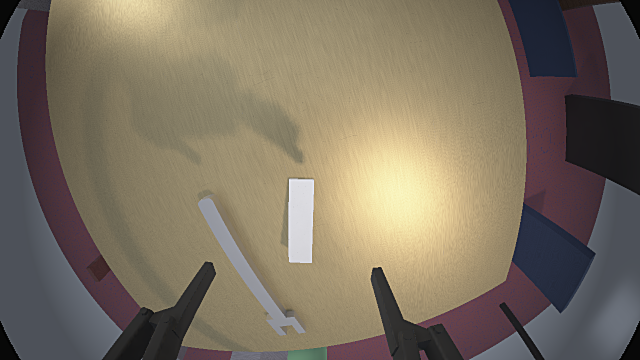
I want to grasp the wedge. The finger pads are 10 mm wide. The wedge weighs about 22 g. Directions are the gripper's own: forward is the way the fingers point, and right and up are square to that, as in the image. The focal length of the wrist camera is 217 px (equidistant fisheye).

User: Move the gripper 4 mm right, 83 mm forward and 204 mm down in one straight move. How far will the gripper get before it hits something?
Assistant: All the way

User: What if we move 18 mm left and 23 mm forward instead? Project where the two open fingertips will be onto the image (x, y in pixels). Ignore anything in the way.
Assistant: (205, 245) and (338, 251)

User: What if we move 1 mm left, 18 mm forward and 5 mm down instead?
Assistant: (224, 258) and (363, 261)

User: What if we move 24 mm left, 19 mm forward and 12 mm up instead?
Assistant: (190, 232) and (328, 239)

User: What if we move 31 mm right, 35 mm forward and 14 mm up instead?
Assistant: (269, 223) and (404, 222)

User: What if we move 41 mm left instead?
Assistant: (164, 259) and (300, 275)

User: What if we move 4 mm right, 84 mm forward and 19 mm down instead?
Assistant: (256, 226) and (354, 227)

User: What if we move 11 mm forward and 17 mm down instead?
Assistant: (225, 276) and (364, 281)

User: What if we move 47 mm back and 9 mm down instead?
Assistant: (190, 337) and (386, 350)
